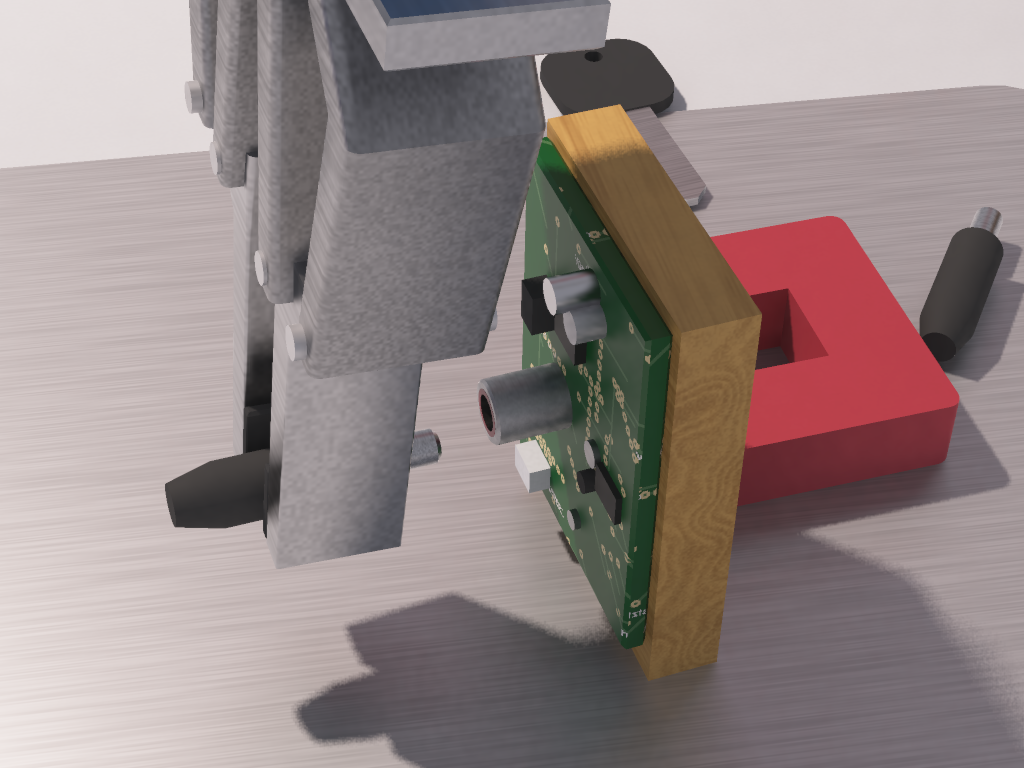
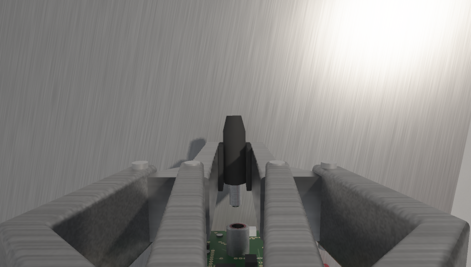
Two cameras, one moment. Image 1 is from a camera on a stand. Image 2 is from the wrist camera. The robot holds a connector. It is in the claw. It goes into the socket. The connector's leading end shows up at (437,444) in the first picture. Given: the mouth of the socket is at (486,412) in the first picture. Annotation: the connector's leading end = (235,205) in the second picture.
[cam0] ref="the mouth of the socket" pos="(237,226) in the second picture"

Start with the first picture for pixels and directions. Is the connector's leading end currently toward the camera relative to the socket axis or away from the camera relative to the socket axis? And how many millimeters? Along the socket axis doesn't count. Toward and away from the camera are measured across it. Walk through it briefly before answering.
The first picture: leading end at (437,444), socket at (486,412)
The second picture: leading end at (235,205), socket at (237,226)
Let g be the gap along the axis, d the offset away from the first picture's camera, and s the offset downward in the first picture
s ≈ 3.0 mm
In the first picture it looks 8.4 mm out along the axis: 0.97 g + 0.24 d = 8.4
In the second picture it looks -1.0 mm across the axis (right is positive): 0.69 d - 0.73 s = -1.0
Solving: g = 8.2 mm, d = 1.7 mm
Final answer: Away, 1.7 mm
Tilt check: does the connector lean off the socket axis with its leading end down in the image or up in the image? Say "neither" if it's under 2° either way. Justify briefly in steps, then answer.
Leading end at (437,444)
30 mm back along its center line: (246,488)
If it were straight, that would be at (245,491)
The difference has a component of 2.6 px up in the image
At about 6.74 px/mm, that's 2.6 / 6.74 = 0.4 mm
Its rear end leans asin(0.4 / 30) = 1° that way, so its leading end points down in the image
Final answer: neither
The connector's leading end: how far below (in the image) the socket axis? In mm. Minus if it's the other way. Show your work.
Leading end at (437,444), socket at (486,412)
Gap along the axis ≈ 8.3 mm
Pushed straight in, it lands at (488,432)
Its miss has a component of 19.5 px down in the image
Scale that way ≈ 6.53 px/mm
Offset = 19.5 / 6.53 = 3.0 mm
Final answer: 3.0
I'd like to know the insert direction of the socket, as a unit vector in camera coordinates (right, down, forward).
[0.94, -0.22, 0.26]
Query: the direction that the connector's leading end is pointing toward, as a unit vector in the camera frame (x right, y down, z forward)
[0.93, -0.20, 0.29]
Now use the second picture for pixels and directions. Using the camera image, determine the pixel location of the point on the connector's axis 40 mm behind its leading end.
(233,118)
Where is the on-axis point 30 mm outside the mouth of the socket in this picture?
(237,159)
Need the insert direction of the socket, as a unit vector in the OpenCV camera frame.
[0.00, 1.00, 0.04]
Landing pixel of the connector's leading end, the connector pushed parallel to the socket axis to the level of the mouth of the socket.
(235,223)
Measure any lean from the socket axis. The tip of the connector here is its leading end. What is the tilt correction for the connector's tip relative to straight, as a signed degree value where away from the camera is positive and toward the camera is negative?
-2°
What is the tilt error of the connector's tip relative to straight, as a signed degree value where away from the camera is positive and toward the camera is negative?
+2°
